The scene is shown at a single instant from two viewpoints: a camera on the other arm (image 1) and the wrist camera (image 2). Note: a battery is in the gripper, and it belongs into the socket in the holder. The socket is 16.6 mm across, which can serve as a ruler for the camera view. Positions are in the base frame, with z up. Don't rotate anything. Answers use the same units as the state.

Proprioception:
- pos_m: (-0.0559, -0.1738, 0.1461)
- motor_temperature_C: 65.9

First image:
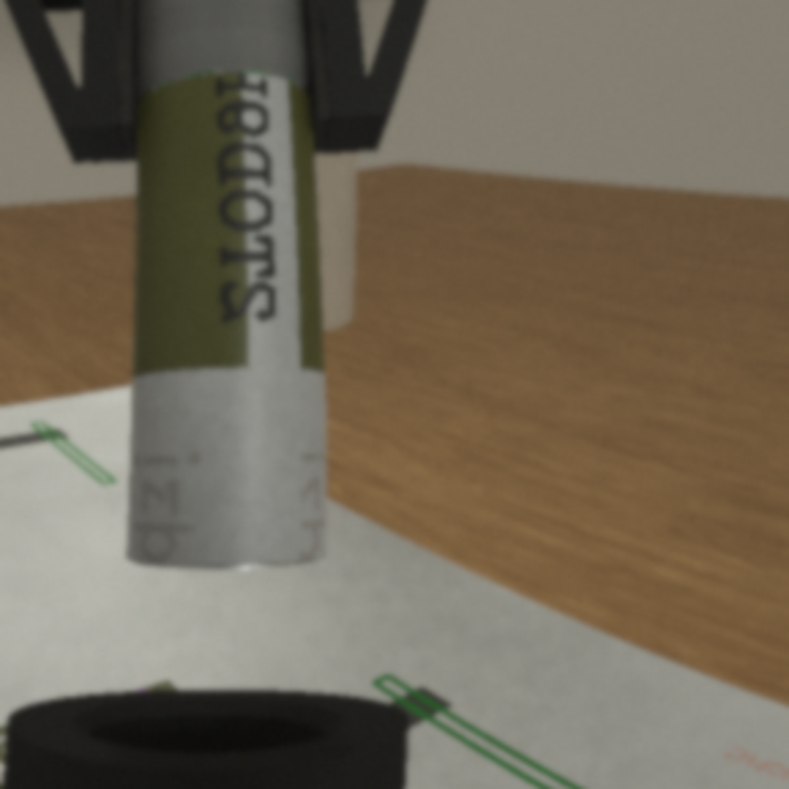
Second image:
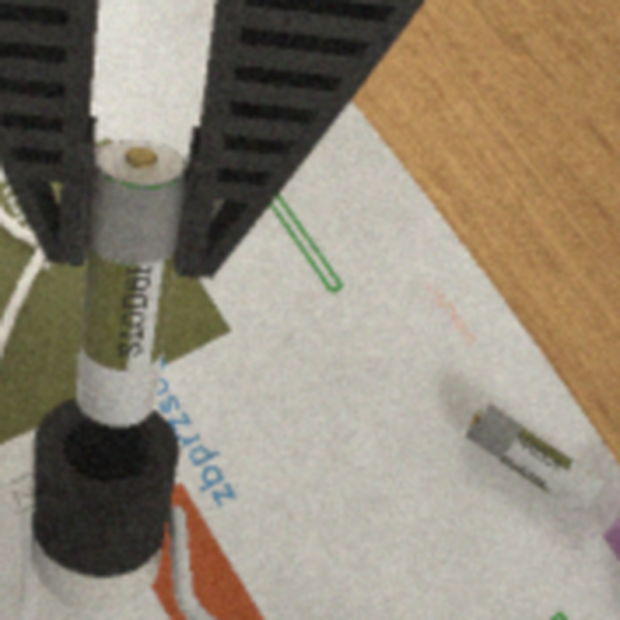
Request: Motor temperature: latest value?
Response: 65.9 C
